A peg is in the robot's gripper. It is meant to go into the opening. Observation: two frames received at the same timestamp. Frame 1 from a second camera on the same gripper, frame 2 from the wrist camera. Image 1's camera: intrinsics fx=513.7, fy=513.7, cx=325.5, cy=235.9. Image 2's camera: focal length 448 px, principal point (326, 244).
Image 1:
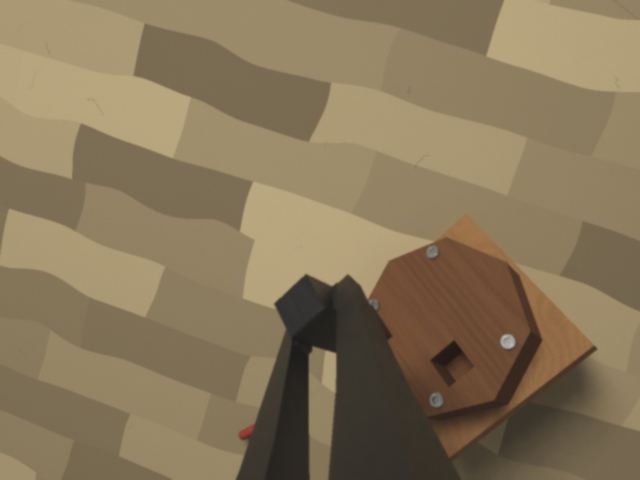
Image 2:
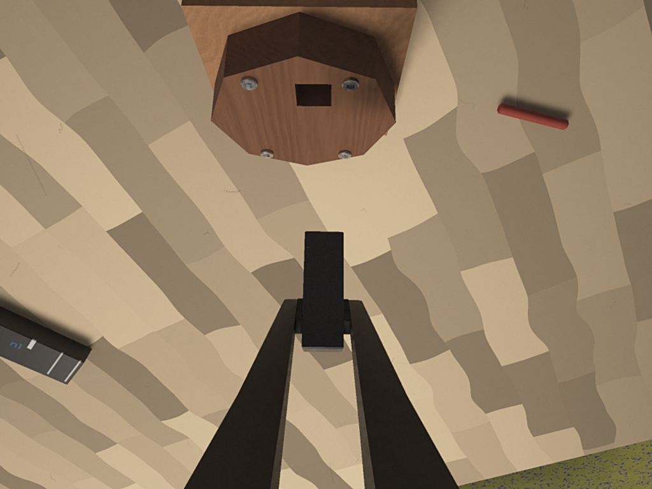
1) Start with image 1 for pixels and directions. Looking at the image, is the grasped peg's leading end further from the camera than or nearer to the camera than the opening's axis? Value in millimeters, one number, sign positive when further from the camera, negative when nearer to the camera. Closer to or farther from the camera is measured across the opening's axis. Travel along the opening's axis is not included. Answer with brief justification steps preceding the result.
Image 1: tip at (368, 333), opening at (451, 363)
Image 2: tip at (324, 237), opening at (313, 95)
Let g be the gap along the axis, d the offset away from image 1's camera, and s the offset downward in image 1
s ≈ 1.0 mm
In image 1 it looks 30.1 mm out along the axis: 0.39 g + 0.92 d = 30.1
In image 2 it looks 51.0 mm out along the axis: 0.81 g + 0.49 d - 0.33 s = 51.0
Solving: g = 58.6 mm, d = 7.9 mm
=> 7.9

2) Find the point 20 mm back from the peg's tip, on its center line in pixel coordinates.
(338, 321)

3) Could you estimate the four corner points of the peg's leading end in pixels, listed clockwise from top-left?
(347, 330), (373, 307), (391, 336), (364, 359)

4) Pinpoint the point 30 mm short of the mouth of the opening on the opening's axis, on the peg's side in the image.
(422, 351)

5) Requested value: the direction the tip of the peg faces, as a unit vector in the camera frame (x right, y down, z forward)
[0.56, 0.34, 0.76]

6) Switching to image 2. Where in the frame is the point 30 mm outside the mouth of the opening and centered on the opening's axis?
(312, 161)

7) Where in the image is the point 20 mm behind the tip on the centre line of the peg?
(323, 288)

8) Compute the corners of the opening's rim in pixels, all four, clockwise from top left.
(294, 83), (331, 84), (331, 106), (296, 106)

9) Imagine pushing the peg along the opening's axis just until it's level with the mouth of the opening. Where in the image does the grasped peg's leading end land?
(326, 105)

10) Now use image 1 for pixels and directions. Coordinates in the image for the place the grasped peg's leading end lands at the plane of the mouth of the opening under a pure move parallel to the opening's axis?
(434, 359)

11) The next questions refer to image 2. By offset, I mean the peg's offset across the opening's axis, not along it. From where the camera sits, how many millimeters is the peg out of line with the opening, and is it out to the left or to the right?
5.2 mm, to the right

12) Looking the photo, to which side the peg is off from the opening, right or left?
Right

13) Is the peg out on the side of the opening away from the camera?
Yes
